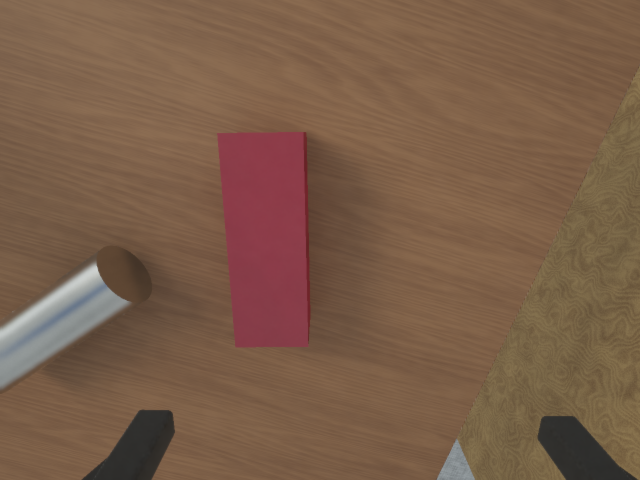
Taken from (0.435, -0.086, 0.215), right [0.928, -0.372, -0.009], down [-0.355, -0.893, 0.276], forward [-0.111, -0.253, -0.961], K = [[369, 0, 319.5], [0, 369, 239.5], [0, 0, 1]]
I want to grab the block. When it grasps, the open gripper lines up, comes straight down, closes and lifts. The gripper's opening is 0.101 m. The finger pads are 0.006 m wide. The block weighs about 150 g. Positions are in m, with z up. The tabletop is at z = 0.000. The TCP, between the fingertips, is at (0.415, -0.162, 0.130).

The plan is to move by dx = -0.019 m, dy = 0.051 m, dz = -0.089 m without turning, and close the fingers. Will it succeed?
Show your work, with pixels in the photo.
Open fingertips: (162, 213) and (372, 216)
Their height above the table: 0.041 m
Way in: clear.
Between the pads: nothing. They close 0.006 m short of it.
Answer: No

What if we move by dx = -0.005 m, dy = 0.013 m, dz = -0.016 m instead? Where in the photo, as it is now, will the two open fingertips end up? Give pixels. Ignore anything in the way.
(161, 354) and (484, 359)

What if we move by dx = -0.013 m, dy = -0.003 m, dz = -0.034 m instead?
(182, 370) and (452, 374)

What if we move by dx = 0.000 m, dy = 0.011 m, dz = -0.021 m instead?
(183, 347) and (494, 351)

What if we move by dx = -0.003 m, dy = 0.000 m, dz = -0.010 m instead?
(179, 399) and (510, 403)
